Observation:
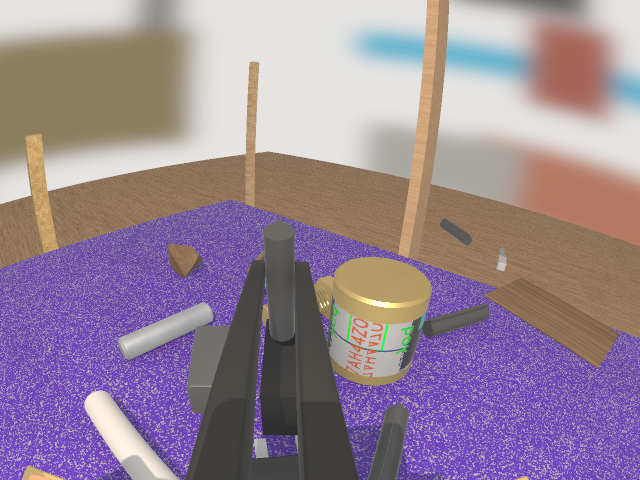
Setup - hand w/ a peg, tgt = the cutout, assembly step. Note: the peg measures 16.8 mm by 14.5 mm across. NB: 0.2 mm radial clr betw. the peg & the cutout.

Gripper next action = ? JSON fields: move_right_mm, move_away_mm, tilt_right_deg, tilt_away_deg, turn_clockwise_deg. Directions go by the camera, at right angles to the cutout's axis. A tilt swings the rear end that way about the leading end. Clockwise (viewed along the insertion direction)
{"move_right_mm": 2.3, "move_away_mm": 5.0, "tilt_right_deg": 2, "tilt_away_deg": 12, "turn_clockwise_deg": 0}
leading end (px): (282,331)
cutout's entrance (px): (286,338)
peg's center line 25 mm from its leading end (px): (281,302)
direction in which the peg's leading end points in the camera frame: [-0.05, 0.82, 0.57]
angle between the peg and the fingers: 82.6°
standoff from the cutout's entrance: 9 mm
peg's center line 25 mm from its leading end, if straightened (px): (282,295)
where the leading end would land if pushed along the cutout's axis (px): (282,343)
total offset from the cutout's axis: 6 mm
